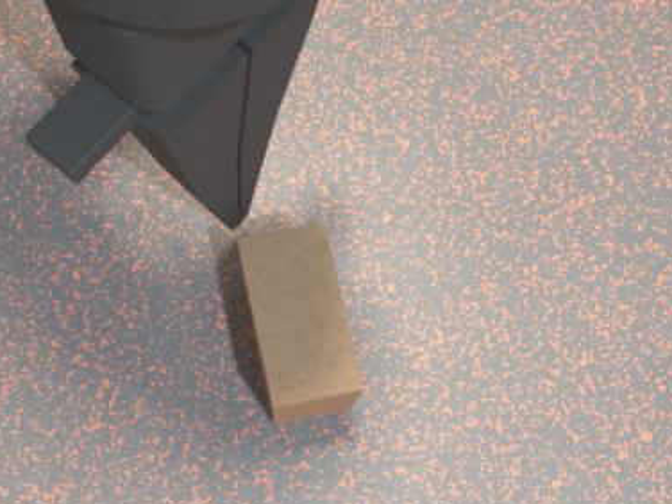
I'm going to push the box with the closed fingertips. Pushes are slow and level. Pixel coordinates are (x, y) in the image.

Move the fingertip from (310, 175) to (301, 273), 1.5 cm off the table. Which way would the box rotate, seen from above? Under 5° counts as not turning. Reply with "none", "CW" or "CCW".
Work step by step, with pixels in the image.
In the image, it goes mostly down.
The center of mass is at (297, 330). Projected to the push's height, it's at (296, 337).
The push's line passes through the center of mass.
Pushing down, through the center of mass, slides it with almost no turn.
Answer: none
